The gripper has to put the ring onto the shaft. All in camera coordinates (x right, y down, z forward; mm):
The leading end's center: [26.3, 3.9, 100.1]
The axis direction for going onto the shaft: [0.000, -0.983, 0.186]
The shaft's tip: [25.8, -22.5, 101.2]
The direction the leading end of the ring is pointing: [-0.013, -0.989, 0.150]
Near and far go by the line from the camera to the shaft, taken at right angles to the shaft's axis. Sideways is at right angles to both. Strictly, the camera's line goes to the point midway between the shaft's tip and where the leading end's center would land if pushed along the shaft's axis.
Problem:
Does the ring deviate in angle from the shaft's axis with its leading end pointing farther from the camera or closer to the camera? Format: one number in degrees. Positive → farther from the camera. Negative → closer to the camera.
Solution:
-2
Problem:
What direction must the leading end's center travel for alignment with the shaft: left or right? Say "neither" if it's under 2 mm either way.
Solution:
neither
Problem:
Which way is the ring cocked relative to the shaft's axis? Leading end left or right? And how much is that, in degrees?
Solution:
0°
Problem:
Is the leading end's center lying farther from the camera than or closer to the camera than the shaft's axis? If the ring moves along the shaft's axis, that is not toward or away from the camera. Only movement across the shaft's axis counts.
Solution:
Farther
